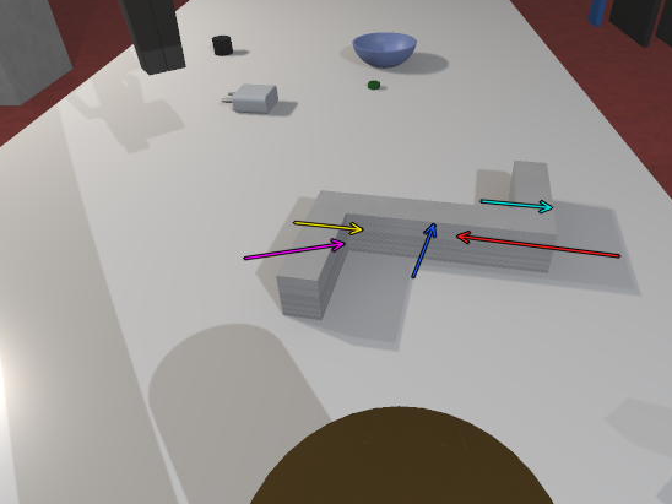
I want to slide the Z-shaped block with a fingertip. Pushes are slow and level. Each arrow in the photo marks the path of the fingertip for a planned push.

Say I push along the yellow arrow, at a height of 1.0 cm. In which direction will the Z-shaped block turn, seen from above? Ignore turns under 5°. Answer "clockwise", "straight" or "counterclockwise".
straight
